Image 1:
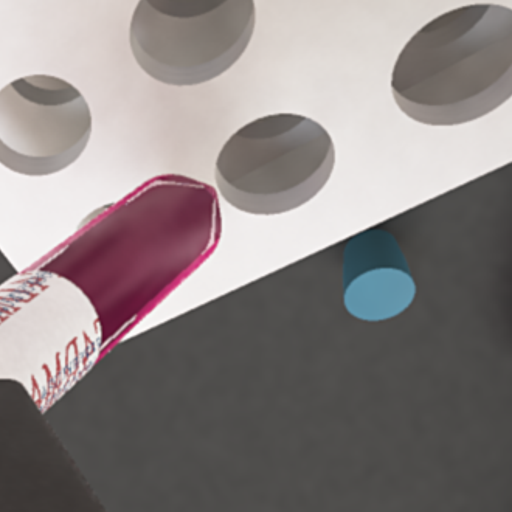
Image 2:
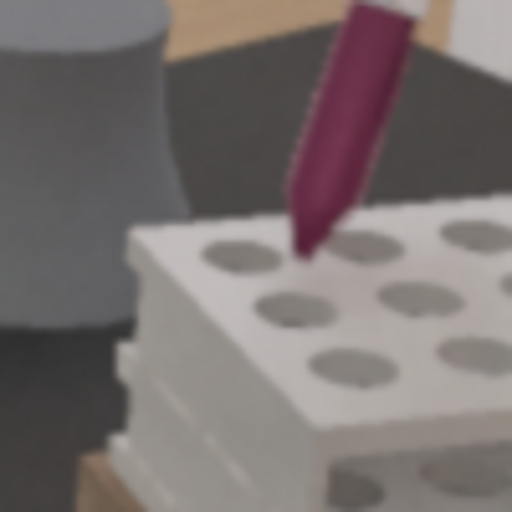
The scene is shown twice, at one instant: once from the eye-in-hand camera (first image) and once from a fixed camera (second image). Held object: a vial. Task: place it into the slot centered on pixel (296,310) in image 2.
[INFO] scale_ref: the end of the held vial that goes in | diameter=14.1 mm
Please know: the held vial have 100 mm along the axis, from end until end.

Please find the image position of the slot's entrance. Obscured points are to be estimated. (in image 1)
[273, 166]
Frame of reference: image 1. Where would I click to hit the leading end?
[205, 196]
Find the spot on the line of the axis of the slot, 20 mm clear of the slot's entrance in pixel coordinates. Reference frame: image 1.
[280, 239]
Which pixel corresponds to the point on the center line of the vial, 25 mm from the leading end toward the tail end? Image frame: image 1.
[133, 255]
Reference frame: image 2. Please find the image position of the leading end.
[299, 262]
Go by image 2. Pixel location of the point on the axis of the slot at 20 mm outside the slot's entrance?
[307, 211]
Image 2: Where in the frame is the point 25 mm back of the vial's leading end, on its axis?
[343, 134]
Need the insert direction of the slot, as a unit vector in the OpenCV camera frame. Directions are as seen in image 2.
[-0.01, 0.91, 0.41]
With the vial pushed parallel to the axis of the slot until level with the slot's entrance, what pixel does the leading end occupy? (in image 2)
[296, 290]
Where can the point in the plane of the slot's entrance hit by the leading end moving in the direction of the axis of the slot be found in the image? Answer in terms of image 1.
[205, 176]
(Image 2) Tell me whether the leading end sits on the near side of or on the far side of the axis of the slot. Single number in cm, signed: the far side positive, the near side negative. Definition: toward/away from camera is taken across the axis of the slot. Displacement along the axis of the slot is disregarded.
0.94
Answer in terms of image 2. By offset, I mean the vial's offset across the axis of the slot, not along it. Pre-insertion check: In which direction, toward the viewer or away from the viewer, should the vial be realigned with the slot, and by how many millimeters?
Toward the viewer, 9.4 mm
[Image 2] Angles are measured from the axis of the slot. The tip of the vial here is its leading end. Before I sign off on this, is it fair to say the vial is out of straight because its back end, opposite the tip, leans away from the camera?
Yes
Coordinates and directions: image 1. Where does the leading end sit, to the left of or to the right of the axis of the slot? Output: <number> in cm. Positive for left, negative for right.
0.94
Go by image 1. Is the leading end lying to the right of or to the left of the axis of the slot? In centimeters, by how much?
Left, 0.94 cm
